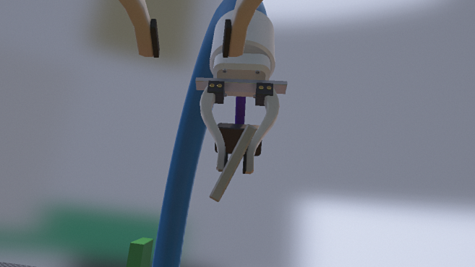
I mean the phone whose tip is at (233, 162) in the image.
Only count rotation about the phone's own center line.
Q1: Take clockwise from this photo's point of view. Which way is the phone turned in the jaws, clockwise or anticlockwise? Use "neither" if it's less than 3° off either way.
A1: clockwise
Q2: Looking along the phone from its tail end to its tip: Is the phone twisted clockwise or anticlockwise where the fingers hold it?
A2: anticlockwise
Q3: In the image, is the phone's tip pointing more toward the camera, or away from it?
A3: toward
